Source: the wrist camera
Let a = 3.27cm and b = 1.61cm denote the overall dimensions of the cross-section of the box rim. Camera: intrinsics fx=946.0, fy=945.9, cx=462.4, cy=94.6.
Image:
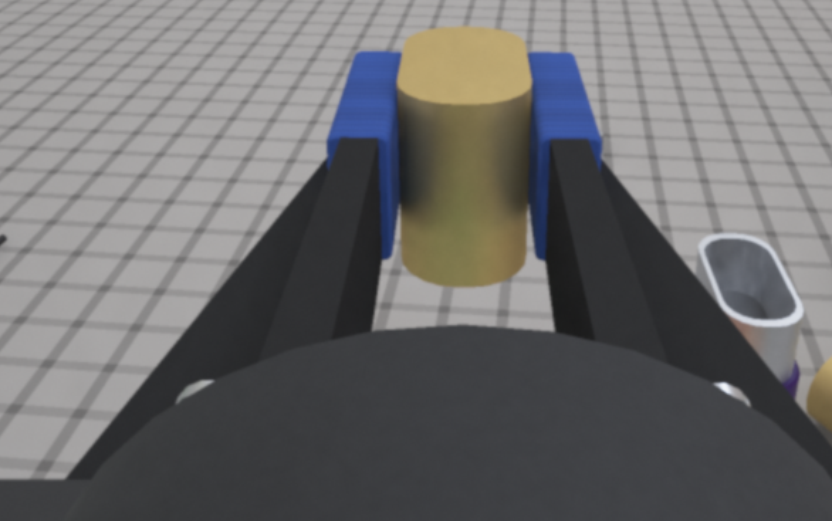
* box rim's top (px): (748,276)
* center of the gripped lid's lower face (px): (463,228)
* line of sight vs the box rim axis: 57 degrees
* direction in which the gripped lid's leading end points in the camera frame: [0.00, 0.93, 0.37]
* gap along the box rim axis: 24.1 mm
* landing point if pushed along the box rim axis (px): (463,340)

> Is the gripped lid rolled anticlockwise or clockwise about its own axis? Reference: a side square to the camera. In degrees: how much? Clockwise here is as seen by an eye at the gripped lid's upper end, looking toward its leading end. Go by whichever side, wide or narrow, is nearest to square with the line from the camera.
0 degrees

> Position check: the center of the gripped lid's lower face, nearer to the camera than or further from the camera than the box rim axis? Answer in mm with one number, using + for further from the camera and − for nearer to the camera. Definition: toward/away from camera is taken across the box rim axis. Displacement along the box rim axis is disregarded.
-31.4

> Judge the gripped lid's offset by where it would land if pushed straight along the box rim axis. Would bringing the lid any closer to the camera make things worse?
Yes

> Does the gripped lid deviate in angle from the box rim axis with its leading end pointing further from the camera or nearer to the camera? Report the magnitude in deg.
nearer, 2 degrees

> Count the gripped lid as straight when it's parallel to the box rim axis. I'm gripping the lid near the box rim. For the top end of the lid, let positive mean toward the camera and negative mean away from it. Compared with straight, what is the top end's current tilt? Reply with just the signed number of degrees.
-2
